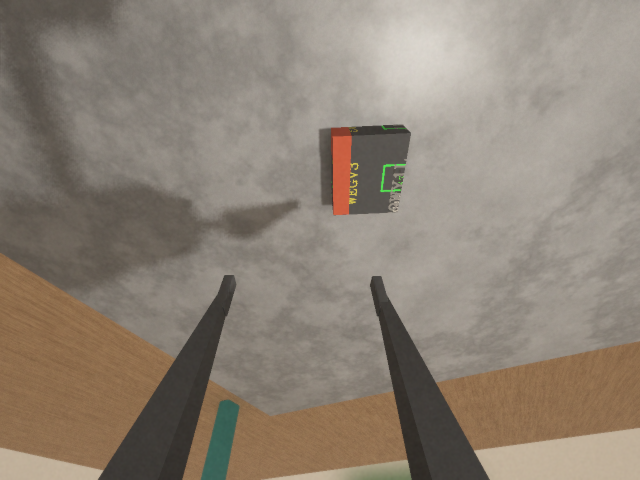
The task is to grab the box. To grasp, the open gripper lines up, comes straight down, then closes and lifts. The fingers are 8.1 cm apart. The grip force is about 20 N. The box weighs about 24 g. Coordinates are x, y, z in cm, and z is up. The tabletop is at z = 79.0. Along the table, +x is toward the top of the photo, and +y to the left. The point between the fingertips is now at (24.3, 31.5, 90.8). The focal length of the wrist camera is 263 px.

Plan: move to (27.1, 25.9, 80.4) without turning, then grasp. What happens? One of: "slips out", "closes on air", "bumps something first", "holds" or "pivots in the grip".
holds
